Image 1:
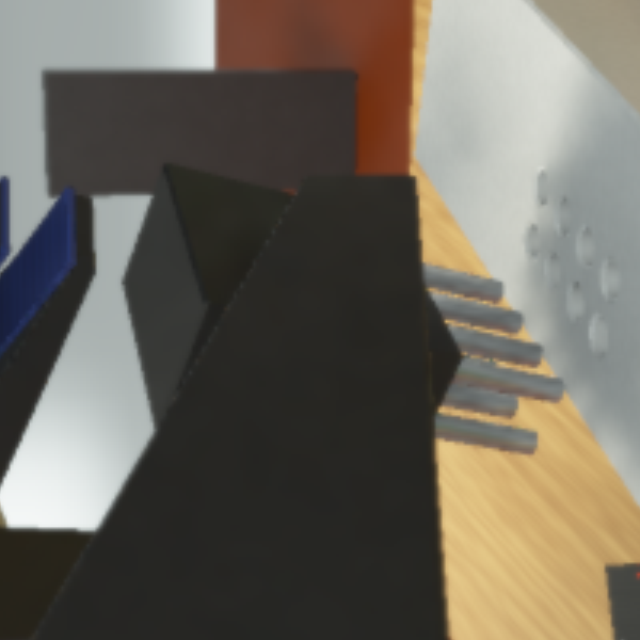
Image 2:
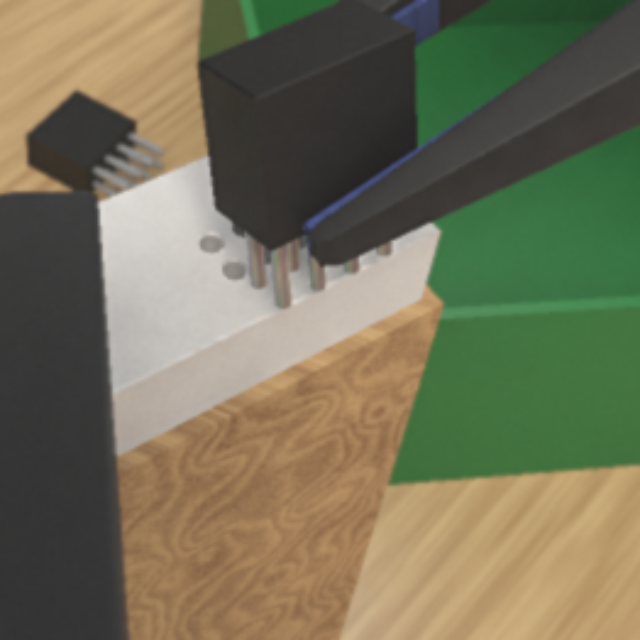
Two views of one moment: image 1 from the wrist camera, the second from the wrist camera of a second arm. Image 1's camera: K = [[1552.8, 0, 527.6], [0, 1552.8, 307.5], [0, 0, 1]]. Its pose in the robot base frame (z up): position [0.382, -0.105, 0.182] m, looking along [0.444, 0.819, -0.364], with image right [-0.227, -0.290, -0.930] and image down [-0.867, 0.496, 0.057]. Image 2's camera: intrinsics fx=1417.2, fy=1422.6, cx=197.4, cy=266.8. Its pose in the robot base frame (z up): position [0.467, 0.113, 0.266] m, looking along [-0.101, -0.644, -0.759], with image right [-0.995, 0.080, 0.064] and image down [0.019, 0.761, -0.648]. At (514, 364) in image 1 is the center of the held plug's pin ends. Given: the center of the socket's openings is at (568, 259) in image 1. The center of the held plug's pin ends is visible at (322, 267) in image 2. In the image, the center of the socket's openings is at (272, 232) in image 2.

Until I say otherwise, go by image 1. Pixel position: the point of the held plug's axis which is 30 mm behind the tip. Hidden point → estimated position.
(162, 292)
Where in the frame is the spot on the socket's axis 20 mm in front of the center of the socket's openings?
(325, 271)
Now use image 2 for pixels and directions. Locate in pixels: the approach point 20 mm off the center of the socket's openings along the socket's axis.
(290, 117)
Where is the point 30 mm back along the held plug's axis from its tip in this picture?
(305, 46)
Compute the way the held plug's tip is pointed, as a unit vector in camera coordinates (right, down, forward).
[0.11, 0.80, 0.59]
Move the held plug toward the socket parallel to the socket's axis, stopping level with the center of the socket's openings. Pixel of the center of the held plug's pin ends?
(318, 284)
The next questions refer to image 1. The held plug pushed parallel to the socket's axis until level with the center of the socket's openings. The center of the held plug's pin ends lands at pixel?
(549, 362)
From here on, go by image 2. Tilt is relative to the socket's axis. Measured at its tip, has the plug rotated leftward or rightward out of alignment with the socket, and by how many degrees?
Rightward, 12.1°
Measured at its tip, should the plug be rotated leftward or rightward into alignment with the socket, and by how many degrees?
Leftward, 12.1°
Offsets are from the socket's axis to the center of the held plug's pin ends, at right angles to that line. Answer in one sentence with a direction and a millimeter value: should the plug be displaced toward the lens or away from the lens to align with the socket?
It should be displaced 7 mm away from the lens.
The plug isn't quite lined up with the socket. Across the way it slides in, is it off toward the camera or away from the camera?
toward
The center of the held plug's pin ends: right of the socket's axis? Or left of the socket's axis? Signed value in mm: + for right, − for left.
7
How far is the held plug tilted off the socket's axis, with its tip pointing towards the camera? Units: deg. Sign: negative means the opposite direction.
11.0
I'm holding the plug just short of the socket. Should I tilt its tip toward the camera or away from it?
Away from the camera.
